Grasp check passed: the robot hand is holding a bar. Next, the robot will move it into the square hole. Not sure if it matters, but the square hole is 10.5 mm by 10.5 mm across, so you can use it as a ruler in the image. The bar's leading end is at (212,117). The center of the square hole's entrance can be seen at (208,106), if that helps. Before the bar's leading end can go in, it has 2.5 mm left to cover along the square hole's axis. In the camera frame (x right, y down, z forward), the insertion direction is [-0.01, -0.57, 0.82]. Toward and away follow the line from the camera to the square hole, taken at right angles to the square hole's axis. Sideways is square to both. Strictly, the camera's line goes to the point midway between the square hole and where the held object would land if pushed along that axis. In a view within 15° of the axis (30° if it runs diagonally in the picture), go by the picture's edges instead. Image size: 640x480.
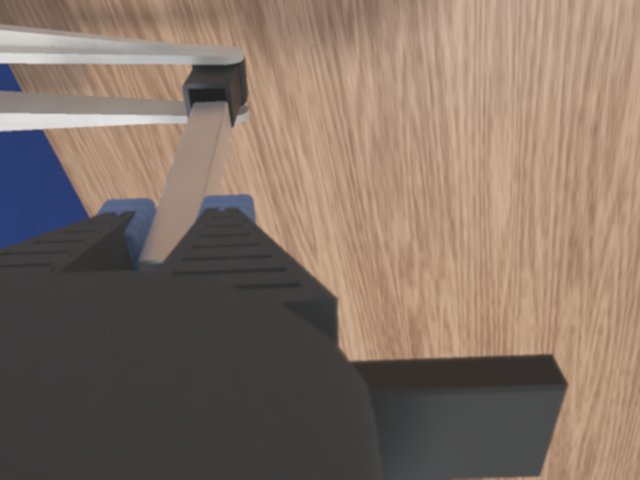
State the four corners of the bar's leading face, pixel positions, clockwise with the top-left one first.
(192,102), (227,101), (231,132), (199,133)
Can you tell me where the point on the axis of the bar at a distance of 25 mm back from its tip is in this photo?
(200,161)
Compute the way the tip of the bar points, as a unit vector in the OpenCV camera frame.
[-0.04, -0.63, 0.78]
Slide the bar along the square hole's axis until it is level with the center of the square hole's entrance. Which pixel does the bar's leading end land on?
(214,114)
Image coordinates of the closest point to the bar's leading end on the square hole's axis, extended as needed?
(207,109)
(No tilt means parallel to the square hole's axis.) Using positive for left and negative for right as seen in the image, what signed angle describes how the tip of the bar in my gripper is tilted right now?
3°
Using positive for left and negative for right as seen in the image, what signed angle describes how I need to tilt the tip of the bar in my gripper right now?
-3°
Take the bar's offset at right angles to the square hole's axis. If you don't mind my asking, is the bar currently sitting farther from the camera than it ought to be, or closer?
farther
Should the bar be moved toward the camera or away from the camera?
toward the camera
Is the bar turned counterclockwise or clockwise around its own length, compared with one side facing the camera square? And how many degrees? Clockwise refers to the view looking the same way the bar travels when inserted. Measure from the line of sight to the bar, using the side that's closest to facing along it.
23° counterclockwise
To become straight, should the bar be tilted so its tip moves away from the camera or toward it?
It should be tilted so its tip moves away from the camera.
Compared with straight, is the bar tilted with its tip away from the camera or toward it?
It's tilted with its tip toward the camera.
